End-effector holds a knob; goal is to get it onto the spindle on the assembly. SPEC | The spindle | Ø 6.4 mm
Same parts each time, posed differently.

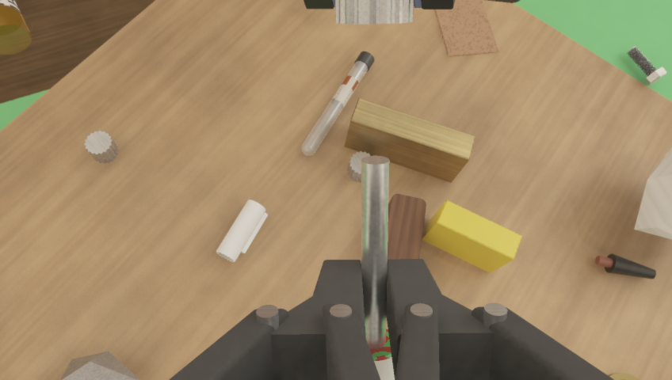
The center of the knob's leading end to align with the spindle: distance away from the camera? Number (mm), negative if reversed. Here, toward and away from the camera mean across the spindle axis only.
2
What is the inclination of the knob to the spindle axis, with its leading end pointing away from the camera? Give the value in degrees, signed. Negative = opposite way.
-1.7
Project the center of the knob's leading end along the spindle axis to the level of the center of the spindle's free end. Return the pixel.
(372, 162)

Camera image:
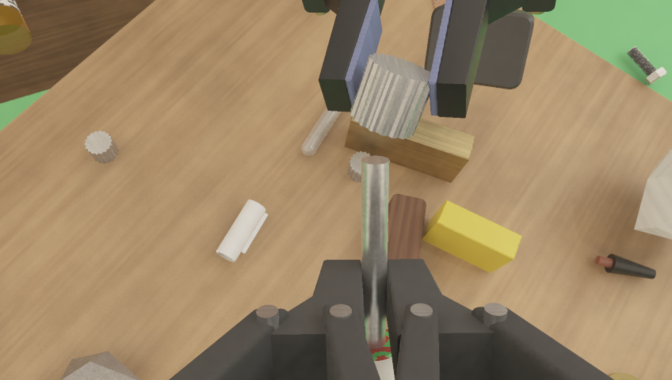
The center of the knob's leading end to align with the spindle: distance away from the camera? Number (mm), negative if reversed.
-6
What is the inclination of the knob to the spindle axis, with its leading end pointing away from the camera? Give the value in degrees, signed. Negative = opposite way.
6.8
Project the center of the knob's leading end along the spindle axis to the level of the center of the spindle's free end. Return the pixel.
(381, 152)

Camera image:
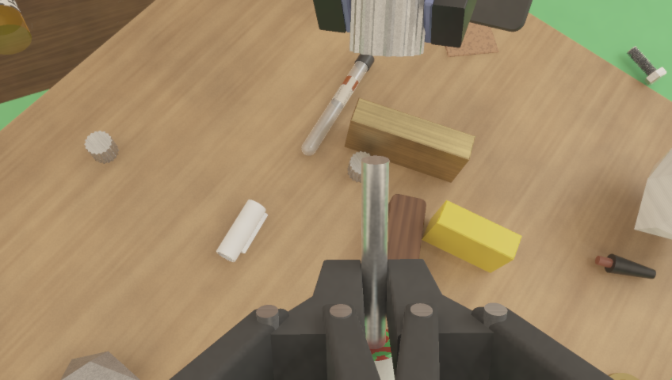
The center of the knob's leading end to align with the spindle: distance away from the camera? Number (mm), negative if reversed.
-1
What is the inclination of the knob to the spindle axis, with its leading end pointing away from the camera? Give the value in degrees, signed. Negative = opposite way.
0.7
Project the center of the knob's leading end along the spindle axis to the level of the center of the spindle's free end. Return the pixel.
(384, 159)

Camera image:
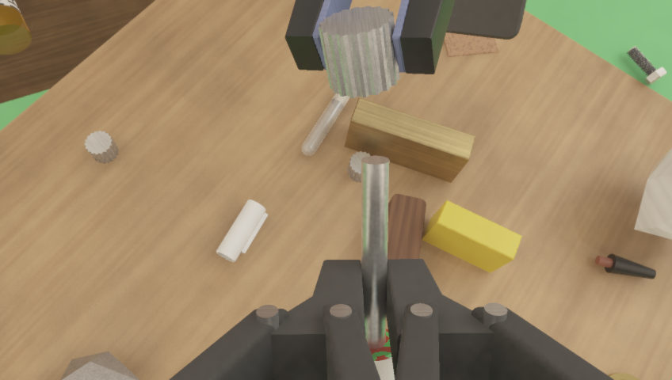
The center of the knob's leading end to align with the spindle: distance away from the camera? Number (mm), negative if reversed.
-3
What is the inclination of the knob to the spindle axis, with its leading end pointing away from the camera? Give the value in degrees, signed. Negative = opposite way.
16.8
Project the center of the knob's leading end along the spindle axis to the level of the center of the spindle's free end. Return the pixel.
(364, 156)

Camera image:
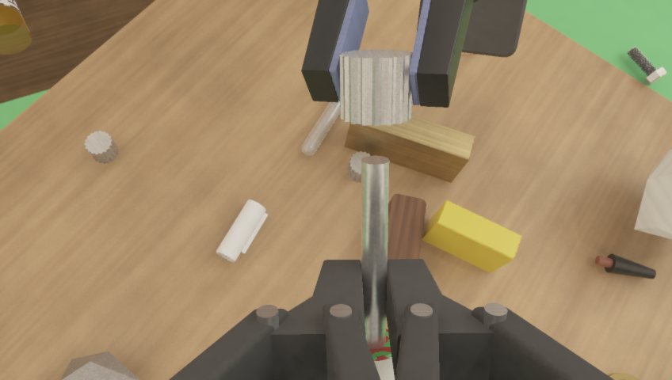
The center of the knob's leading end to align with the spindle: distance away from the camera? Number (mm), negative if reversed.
0
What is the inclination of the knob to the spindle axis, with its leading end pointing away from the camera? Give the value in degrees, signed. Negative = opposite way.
0.0
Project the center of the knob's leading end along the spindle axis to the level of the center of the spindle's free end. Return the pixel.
(375, 160)

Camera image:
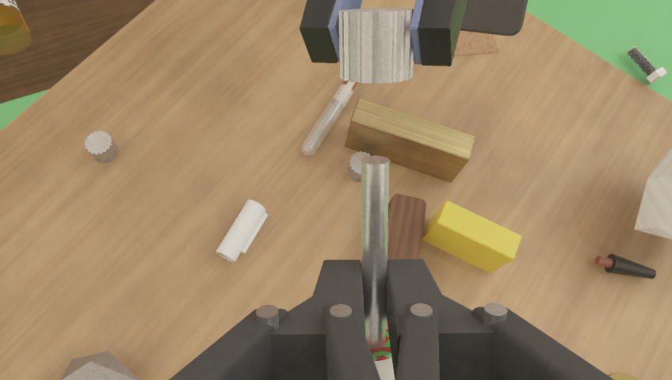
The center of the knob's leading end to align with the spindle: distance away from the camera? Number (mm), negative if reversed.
0
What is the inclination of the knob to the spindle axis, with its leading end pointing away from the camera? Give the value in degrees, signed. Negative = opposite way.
0.0
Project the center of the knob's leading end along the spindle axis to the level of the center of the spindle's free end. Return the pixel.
(375, 160)

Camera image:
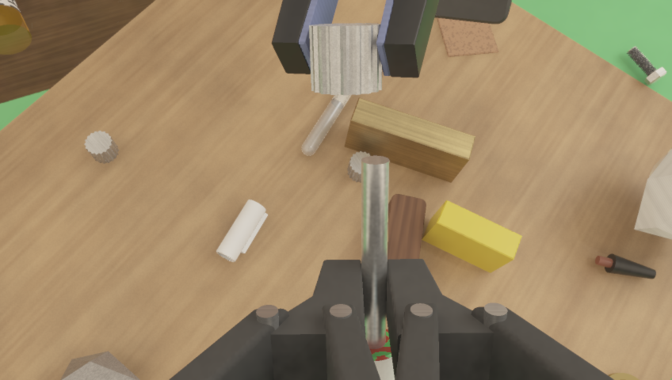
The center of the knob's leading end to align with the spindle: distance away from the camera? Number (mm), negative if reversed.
-2
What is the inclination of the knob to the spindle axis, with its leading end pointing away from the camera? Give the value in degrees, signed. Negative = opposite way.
-1.7
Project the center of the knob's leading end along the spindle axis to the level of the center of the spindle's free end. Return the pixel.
(347, 157)

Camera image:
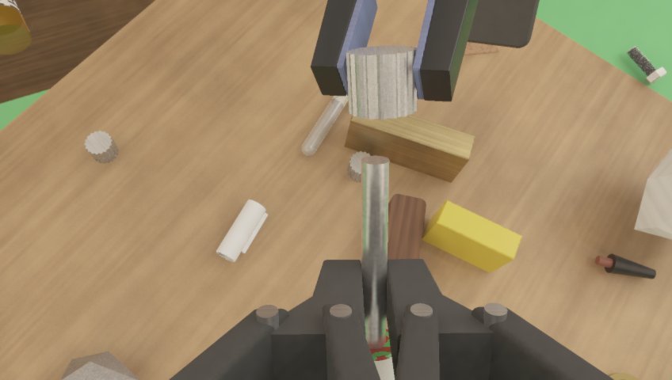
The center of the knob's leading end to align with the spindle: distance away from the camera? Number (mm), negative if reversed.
-6
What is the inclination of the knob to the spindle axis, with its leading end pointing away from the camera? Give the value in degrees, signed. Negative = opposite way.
0.9
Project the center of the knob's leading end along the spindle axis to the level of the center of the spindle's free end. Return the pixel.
(382, 152)
